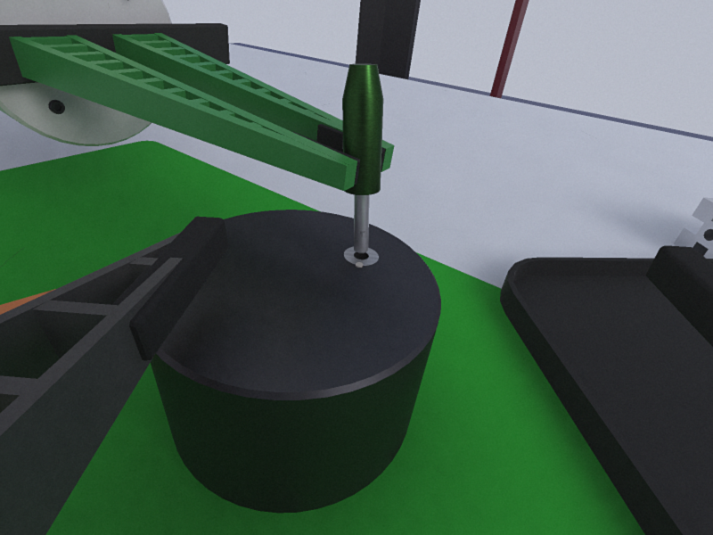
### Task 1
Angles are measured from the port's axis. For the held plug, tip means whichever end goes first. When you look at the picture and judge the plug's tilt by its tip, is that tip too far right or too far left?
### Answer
The tip is too far right.

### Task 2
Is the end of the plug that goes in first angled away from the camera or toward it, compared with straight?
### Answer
toward

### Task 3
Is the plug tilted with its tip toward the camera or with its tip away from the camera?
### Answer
It's tilted 5.1° with its tip toward the camera.

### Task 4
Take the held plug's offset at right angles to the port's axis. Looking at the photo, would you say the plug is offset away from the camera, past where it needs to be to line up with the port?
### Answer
Yes

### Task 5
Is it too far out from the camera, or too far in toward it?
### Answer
Too far out from the camera, 1 mm.
